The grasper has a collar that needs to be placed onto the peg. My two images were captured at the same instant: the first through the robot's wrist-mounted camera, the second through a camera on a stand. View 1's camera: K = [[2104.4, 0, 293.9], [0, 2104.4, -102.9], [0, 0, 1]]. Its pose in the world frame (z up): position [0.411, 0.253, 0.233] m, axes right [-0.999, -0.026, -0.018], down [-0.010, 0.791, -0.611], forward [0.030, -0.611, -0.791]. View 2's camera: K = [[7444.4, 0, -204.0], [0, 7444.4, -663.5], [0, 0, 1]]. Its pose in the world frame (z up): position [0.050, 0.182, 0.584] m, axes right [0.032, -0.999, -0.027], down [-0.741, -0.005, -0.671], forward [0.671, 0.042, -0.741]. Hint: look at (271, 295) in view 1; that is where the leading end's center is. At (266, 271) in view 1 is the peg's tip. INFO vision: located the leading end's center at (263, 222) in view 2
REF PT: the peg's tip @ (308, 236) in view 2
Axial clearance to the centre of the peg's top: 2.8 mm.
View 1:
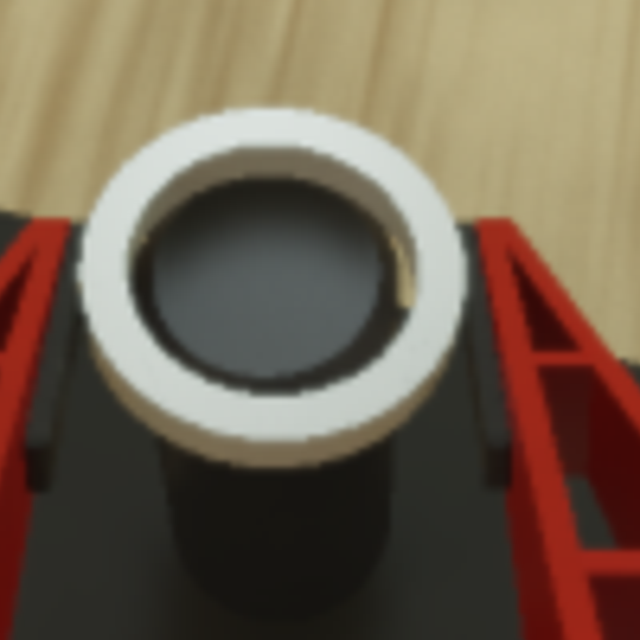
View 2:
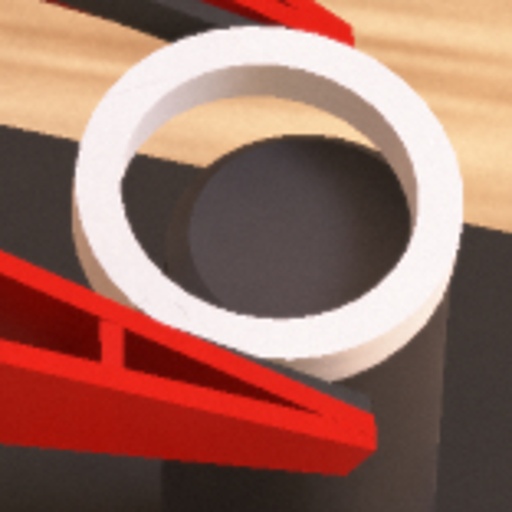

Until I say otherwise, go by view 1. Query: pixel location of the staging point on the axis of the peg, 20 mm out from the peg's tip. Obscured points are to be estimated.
(259, 156)
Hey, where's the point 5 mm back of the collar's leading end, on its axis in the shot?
(273, 264)
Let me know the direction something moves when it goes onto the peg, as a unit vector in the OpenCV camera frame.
[0.02, 0.61, 0.79]
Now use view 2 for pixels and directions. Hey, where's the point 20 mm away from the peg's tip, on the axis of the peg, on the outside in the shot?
(314, 95)
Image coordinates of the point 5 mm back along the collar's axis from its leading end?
(269, 190)
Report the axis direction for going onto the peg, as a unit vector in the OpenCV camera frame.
[0.03, 0.67, 0.74]
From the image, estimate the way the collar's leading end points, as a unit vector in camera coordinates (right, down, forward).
[-0.05, 0.62, 0.78]
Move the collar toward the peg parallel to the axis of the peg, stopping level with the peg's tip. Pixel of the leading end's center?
(263, 241)
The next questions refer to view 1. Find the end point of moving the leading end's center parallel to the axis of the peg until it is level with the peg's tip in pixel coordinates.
(271, 310)
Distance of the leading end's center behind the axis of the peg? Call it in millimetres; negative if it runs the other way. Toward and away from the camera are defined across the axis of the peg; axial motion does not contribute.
-3.9
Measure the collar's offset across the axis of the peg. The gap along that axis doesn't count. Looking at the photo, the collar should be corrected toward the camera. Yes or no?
No
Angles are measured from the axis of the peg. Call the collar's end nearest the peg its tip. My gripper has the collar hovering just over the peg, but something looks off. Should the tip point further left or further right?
Further right.
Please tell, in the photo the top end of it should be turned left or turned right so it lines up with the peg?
left
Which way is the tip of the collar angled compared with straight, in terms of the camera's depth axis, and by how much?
Toward the camera, 4°
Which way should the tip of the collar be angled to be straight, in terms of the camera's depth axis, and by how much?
Away from the camera, 4°
